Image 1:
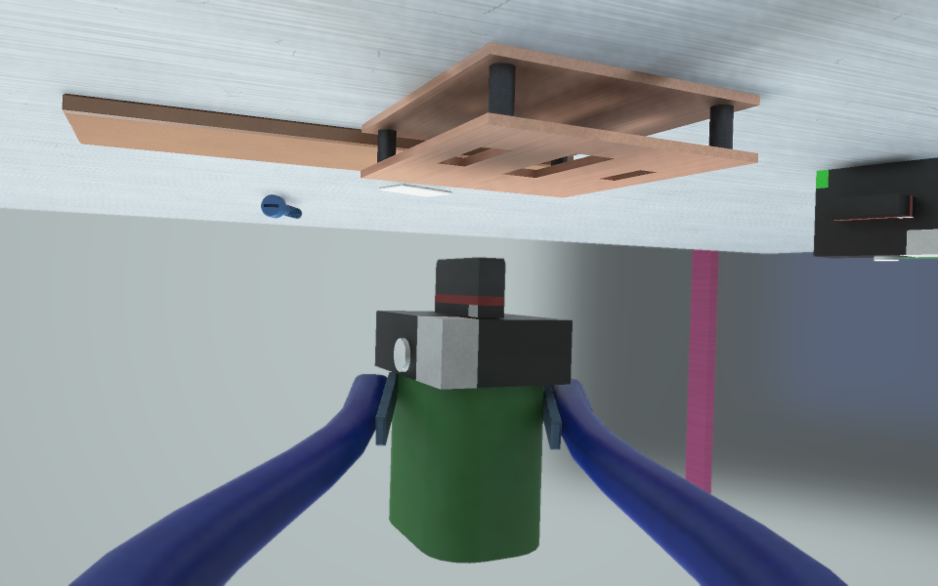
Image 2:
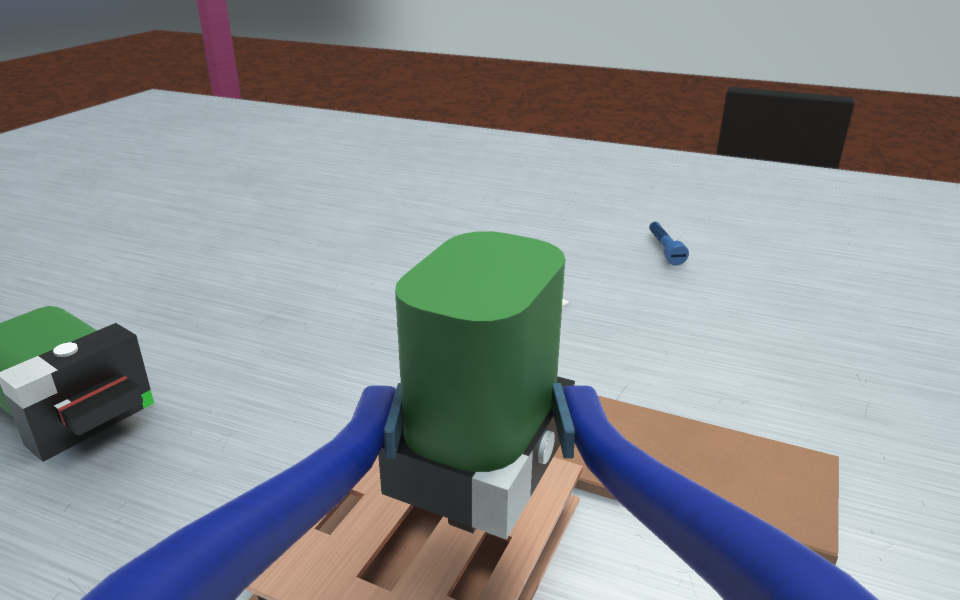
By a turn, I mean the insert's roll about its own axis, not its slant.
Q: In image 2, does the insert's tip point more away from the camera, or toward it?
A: away
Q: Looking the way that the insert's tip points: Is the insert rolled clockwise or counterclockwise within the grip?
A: clockwise
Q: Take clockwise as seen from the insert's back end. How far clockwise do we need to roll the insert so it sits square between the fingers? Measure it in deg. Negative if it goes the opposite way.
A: -25
